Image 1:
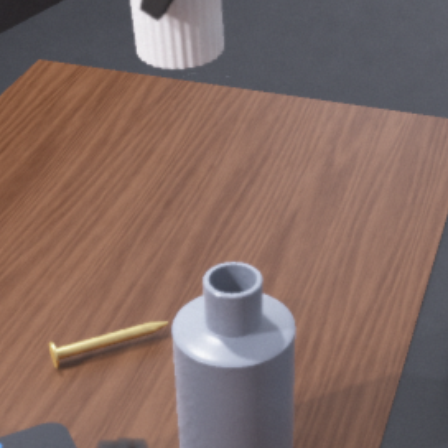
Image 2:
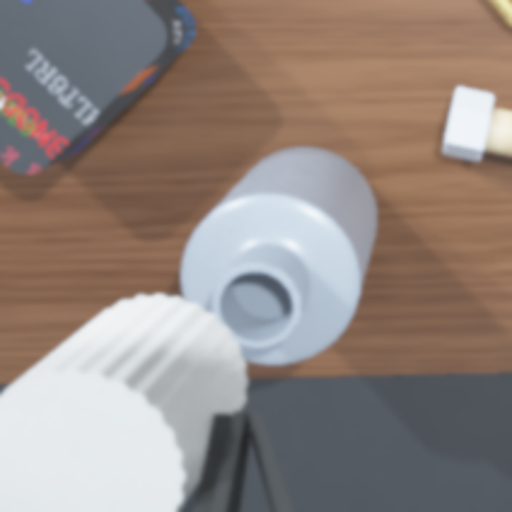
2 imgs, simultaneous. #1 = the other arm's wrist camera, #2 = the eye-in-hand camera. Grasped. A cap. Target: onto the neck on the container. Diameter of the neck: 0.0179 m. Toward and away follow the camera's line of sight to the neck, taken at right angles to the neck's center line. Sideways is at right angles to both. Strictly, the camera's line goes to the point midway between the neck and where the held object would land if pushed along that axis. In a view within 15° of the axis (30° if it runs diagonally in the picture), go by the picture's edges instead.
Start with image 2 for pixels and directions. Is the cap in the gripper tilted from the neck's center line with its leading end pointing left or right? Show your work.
Leading end at [161, 377]
20 mm back along its center line: [108, 436]
If it were straight, that would be at [118, 440]
The difference has a component of 10.3 px left
At about 8.78 px/mm, that's 10.3 / 8.78 = 1.2 mm
Its rear end leans asin(1.2 / 20) = 3° that way, so its leading end points right
So: Right
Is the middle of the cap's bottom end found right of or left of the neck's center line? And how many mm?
Left, 6.9 mm
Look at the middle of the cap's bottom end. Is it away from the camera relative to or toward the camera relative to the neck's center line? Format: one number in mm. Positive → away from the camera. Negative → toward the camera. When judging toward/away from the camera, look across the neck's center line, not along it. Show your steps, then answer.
Image 2: leading end at [161, 377], neck at [256, 306]
Image 1: leading end at [180, 48], neck at [232, 278]
Let g be the gap along the axis, d the offset away from image 2's camera, and s the offset to the right in image 2
s ≈ -6.9 mm
In image 2 it looks 14.1 mm out along the axis: 0.34 g + 0.94 d + 0.04 s = 14.1
In image 1 it looks 61.7 mm out along the axis: 0.8 g - 0.47 d + 0.37 s = 61.7
Solving: g = 73.7 mm, d = -11.3 mm
So: -11.3
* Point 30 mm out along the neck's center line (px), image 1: [230, 194]
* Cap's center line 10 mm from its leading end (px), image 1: [177, 13]
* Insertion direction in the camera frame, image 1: [-0.04, 0.81, 0.58]
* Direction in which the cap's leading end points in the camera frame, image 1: [0.00, 0.79, 0.62]
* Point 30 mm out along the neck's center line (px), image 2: [227, 358]
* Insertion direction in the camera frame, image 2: [-0.04, -0.23, 0.97]
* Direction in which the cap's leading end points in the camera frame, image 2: [0.01, -0.21, 0.98]
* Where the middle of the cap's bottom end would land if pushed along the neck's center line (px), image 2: [254, 242]
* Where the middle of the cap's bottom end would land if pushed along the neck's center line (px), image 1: [191, 270]
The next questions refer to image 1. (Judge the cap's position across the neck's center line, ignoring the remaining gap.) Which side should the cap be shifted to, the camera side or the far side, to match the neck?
The camera side, 4.8 mm.
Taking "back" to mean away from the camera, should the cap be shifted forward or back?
forward
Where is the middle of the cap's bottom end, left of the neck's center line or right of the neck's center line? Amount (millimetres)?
Left, 12.2 mm
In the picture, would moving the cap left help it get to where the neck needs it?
No
